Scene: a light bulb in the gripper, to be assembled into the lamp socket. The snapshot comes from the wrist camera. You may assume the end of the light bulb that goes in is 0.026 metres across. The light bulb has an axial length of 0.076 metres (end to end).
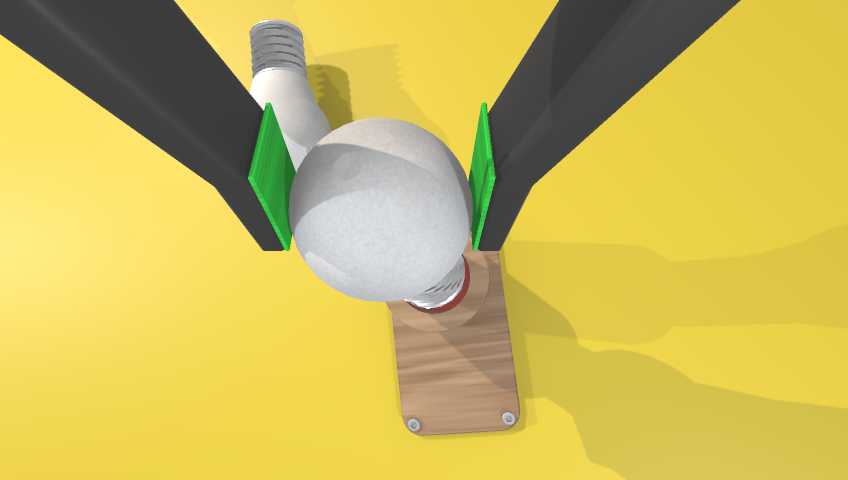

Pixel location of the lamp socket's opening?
[432, 276]
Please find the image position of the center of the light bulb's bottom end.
[430, 273]
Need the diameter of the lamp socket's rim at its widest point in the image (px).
74
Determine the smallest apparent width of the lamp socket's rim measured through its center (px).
73
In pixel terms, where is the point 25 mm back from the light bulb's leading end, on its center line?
[412, 250]
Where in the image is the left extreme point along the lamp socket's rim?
[396, 276]
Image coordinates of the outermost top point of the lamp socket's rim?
[432, 239]
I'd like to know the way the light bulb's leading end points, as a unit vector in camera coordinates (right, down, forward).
[0.25, 0.35, 0.90]
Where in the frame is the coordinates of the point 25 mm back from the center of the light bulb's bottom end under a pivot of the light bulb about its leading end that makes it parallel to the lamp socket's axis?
[418, 270]
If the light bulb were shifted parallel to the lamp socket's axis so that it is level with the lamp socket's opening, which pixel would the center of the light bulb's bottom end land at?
[433, 274]
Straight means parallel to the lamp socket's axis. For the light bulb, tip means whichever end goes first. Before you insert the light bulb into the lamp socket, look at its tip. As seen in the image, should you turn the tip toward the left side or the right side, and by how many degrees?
The left side, 5 degrees
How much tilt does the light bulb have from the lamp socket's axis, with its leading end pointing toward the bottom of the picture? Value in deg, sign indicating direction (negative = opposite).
14
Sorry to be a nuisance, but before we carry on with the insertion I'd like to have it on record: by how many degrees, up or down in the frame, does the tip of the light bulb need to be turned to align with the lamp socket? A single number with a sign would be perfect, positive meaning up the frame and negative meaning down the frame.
+14°
